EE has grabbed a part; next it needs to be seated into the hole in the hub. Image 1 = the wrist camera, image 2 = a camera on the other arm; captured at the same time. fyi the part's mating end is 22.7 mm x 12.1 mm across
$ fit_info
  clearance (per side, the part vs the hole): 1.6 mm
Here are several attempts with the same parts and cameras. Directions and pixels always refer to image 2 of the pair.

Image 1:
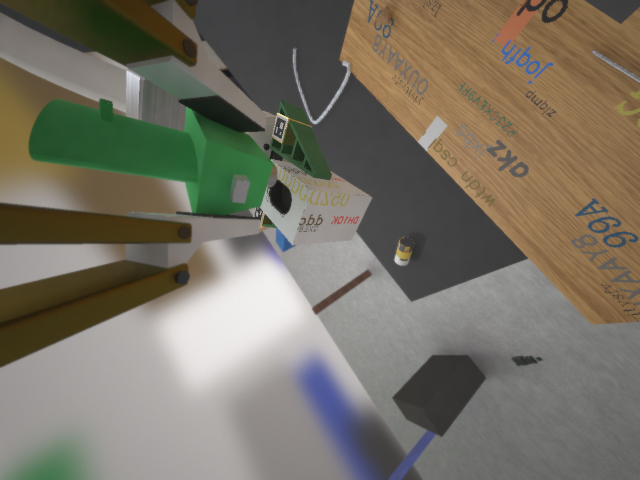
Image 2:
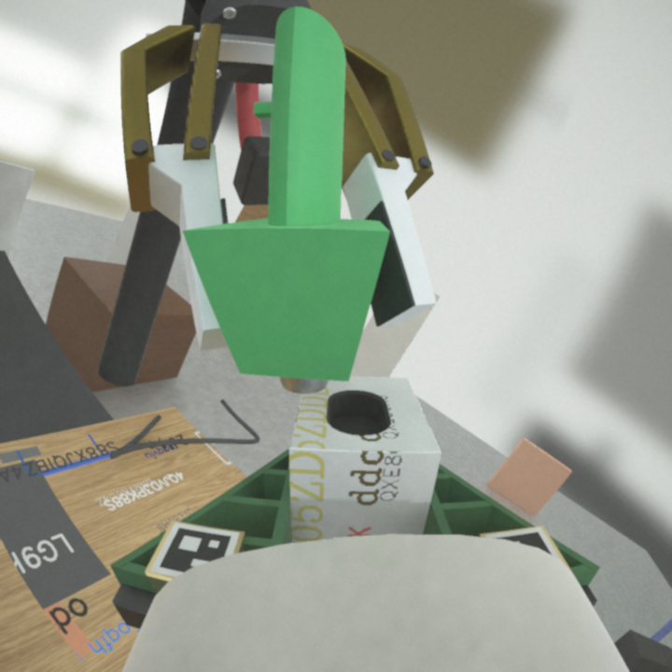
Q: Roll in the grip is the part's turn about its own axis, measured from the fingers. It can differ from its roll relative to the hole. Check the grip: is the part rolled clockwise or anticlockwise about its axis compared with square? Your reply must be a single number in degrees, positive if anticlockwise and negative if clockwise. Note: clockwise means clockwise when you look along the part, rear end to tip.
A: -31
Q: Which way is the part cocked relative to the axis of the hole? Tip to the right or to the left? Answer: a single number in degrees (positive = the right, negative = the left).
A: 1
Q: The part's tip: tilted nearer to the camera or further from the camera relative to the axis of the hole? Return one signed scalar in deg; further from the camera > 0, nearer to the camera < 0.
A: 5

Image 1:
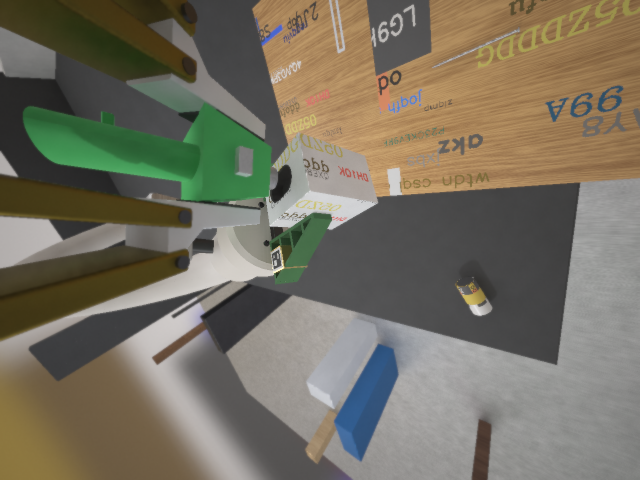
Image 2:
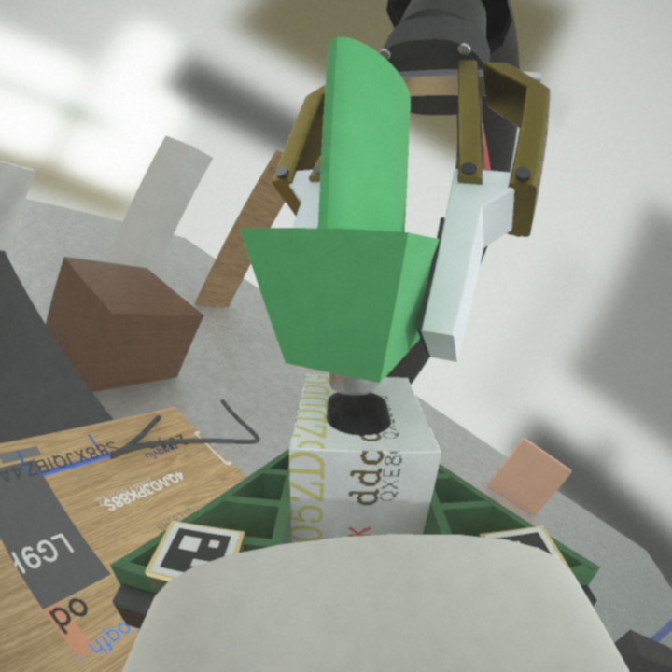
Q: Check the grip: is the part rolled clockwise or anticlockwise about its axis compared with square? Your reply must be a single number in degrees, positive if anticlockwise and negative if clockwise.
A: 2
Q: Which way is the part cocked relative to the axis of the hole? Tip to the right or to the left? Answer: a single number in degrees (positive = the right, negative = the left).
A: 0
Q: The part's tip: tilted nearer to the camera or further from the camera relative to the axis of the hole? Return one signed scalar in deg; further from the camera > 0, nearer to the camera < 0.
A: 0

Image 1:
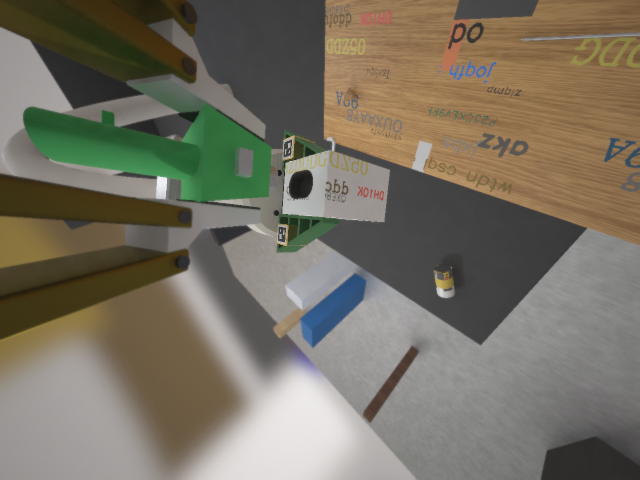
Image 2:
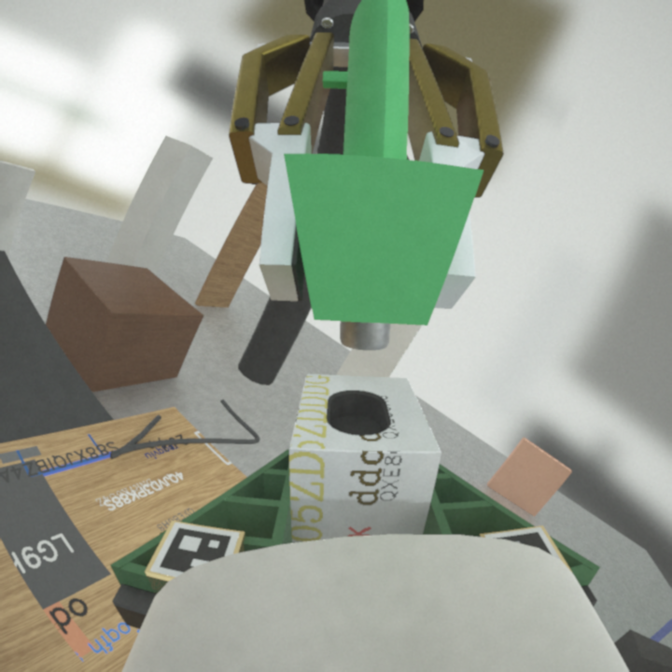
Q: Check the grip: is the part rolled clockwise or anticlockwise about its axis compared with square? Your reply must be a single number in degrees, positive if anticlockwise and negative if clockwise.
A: 0
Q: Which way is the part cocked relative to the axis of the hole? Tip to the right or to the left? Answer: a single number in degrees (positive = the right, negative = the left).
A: 0
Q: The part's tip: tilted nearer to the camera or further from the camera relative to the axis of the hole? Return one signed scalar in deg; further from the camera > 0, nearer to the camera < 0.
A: 0
